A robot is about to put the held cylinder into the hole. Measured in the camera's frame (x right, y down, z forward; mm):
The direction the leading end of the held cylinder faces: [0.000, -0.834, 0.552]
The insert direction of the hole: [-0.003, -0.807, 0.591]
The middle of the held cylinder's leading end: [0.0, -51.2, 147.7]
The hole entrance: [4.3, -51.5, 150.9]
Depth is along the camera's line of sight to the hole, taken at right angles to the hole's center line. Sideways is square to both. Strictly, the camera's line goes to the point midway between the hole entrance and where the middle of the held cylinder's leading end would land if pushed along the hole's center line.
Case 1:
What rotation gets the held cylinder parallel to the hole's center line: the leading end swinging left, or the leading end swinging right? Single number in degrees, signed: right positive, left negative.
0
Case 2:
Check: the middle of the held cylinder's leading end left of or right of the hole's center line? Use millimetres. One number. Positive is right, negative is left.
-4.3
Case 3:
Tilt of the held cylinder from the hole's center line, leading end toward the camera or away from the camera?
Toward
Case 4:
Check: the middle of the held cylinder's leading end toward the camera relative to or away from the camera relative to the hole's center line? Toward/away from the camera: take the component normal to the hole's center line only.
Toward
